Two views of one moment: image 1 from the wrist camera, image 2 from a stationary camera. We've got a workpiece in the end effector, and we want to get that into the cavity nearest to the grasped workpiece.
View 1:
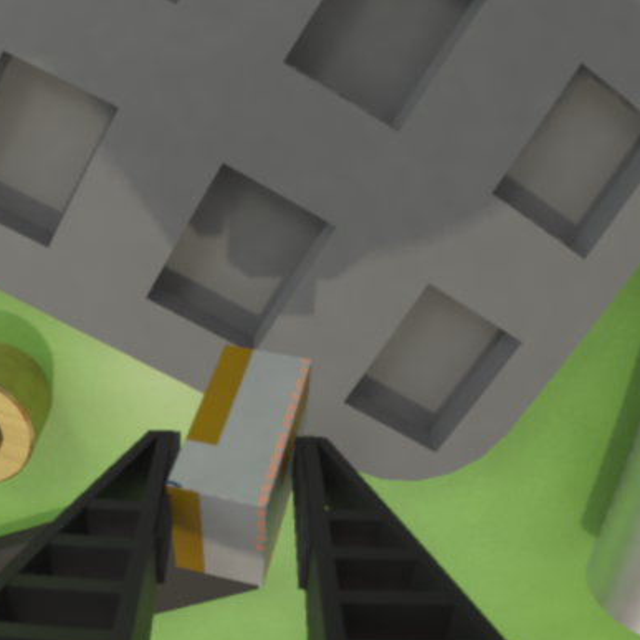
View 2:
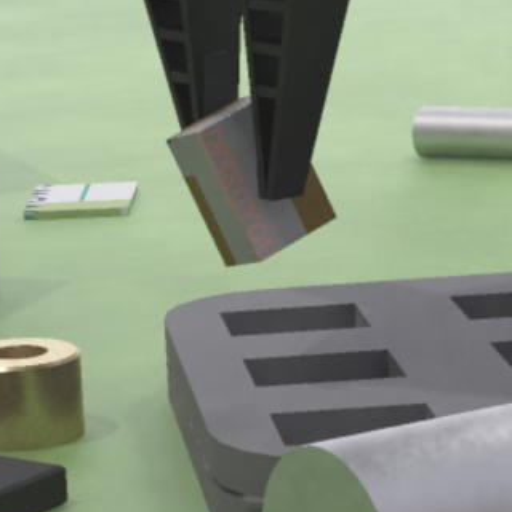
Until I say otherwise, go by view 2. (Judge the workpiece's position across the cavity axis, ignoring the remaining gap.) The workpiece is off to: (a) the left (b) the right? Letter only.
a
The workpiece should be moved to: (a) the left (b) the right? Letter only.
b
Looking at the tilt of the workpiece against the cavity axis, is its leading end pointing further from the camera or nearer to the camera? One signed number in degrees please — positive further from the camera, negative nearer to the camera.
-1.1
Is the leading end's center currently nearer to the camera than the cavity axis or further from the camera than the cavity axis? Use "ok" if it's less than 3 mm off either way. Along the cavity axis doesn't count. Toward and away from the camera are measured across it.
nearer
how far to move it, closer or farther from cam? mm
farther, 9 mm
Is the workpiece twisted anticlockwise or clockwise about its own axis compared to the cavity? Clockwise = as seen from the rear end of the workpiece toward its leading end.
anticlockwise
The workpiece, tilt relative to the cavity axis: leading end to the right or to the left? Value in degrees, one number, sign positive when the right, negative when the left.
22.1
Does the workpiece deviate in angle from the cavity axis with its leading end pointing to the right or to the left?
right
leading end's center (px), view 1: (266, 397)
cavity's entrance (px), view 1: (238, 262)
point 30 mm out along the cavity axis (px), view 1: (231, 351)
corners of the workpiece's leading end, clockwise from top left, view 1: (225, 343), (311, 359), (304, 445), (227, 430)
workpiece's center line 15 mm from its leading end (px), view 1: (234, 491)
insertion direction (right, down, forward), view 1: [0.02, -0.51, 0.86]
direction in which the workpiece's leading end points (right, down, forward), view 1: [0.26, -0.72, 0.64]
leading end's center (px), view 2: (281, 242)
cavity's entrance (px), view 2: (323, 367)
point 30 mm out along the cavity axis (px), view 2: (315, 178)
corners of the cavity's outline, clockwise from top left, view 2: (242, 359), (387, 349), (407, 376), (255, 387)
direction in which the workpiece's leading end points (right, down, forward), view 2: [0.44, 0.89, 0.12]
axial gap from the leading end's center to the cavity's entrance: 22 mm
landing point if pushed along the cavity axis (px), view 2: (287, 383)
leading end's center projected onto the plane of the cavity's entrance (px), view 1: (266, 325)
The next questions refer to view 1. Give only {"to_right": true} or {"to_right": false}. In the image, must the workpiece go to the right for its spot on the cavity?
{"to_right": false}
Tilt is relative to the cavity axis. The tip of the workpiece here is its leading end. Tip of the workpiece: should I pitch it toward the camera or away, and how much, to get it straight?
Away, 17.7°
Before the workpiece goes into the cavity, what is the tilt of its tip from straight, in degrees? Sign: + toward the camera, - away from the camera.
+17.7°
